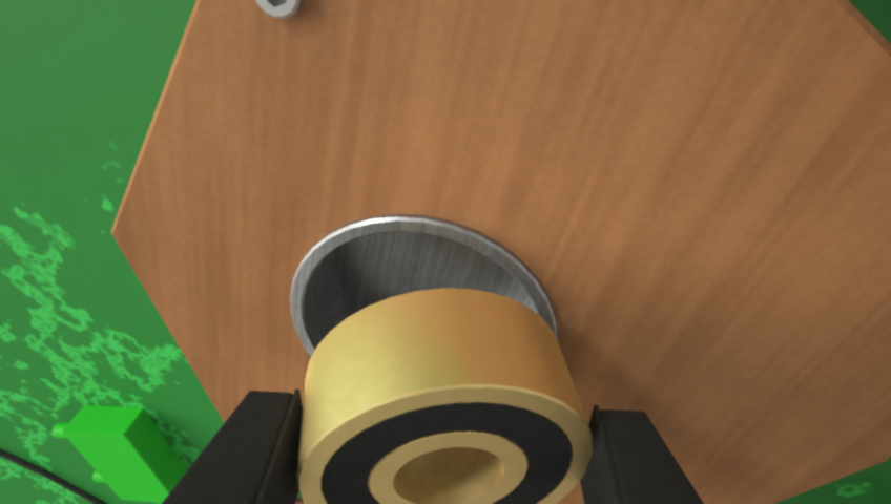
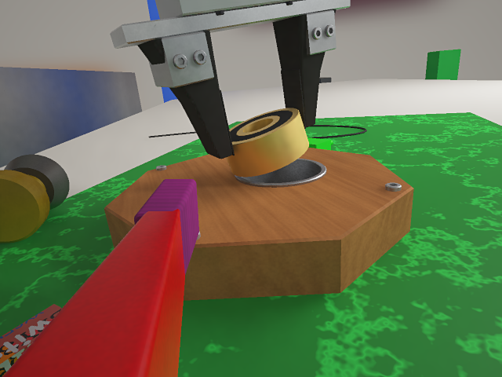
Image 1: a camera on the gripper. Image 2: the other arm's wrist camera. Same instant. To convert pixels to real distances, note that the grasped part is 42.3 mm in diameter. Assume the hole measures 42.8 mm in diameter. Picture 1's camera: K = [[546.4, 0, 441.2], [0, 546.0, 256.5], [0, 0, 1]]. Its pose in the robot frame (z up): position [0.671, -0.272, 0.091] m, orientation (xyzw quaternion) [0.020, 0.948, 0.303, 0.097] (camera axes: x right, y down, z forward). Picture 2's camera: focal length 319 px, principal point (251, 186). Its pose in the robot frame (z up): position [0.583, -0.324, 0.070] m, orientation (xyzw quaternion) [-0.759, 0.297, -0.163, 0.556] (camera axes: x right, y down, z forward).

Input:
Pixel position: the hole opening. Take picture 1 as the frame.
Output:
(419, 334)
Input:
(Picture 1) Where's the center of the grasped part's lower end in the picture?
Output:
(435, 381)
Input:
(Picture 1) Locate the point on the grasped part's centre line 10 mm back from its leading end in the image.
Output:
(443, 434)
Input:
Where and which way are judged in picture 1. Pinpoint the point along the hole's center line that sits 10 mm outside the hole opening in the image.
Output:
(406, 376)
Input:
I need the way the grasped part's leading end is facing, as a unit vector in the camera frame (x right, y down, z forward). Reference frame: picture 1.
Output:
[-0.12, -0.64, 0.76]
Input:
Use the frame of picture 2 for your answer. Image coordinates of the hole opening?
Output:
(279, 169)
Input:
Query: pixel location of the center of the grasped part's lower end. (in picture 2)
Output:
(269, 155)
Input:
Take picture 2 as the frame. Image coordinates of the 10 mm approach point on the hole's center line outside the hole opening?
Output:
(278, 150)
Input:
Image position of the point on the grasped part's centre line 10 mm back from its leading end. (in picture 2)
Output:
(262, 138)
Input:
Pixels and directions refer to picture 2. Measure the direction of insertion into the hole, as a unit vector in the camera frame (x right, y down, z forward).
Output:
[0.08, 0.94, 0.33]
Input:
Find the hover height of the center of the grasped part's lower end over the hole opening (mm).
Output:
7.9
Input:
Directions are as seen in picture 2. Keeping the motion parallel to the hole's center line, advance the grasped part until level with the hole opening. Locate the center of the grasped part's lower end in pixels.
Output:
(270, 170)
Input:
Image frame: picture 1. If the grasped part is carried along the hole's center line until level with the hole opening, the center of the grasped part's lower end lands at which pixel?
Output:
(443, 347)
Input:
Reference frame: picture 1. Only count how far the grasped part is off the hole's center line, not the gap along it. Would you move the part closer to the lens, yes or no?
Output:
Yes
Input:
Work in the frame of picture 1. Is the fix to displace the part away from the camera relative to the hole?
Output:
No
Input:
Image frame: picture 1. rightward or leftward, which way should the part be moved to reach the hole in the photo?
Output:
leftward
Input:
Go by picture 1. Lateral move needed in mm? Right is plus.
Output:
-4.9 mm
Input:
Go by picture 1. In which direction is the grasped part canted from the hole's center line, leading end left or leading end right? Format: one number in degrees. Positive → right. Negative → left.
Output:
-17
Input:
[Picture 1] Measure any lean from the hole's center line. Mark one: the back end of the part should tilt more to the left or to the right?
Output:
left
